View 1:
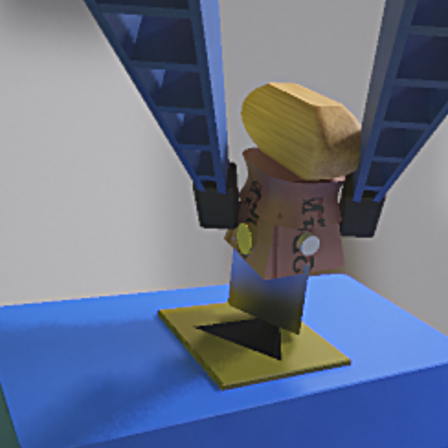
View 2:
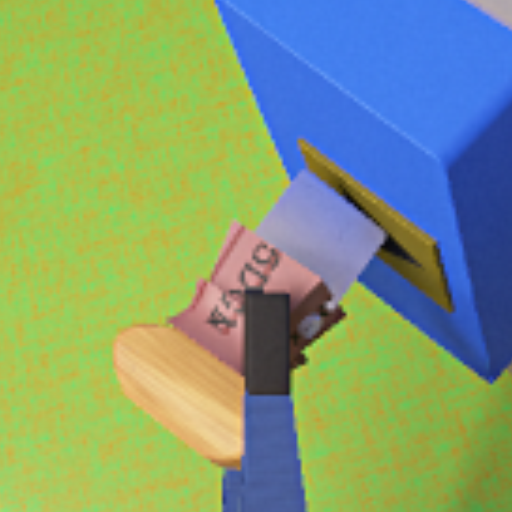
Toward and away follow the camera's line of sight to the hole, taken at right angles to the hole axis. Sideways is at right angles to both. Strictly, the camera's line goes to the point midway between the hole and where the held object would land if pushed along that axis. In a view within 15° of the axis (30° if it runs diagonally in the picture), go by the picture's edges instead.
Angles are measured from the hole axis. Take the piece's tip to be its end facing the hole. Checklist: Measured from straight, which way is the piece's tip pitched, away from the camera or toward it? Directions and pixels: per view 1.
The tip is pitched 8° away from the camera.
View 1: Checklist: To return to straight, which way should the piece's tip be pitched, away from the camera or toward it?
The tip should be pitched 8° toward the camera.
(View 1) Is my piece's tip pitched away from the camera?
Yes.
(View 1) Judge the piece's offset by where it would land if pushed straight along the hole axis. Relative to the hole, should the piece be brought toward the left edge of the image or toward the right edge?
It should be brought toward the left edge.
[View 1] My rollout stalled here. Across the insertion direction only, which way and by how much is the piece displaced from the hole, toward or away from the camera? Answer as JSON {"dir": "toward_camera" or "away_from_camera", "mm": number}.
{"dir": "away_from_camera", "mm": 12}
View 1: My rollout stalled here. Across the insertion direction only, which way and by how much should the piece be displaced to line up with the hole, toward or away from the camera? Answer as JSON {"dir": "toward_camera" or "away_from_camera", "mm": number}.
{"dir": "toward_camera", "mm": 12}
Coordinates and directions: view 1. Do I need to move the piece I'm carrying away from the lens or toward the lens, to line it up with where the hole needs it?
I need to move it toward the lens.
